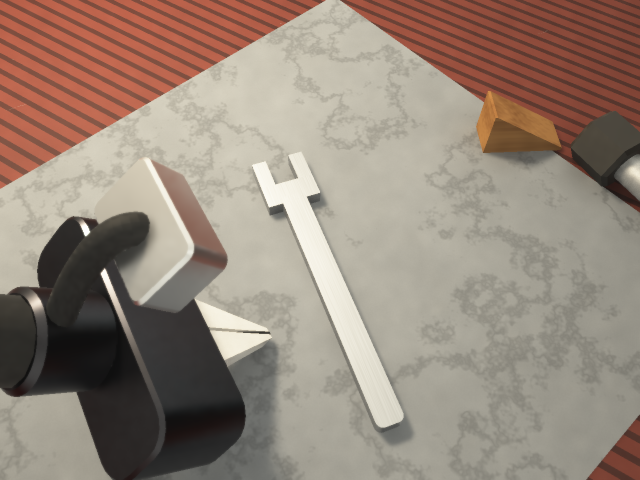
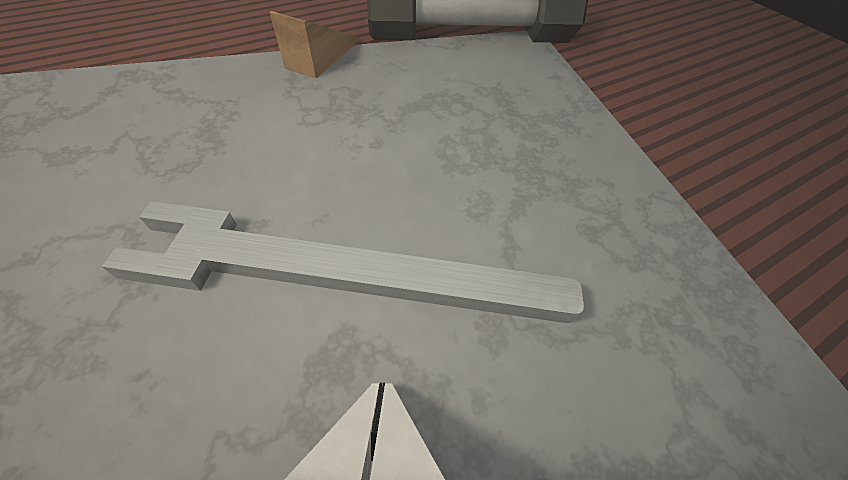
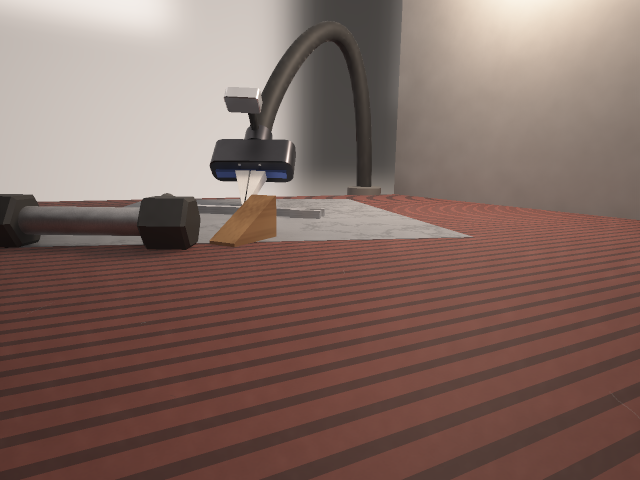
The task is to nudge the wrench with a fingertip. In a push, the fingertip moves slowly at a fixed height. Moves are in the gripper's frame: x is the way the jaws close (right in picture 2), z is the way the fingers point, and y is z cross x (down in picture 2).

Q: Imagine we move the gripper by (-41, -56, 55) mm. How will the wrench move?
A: It slides along with almost no turn.
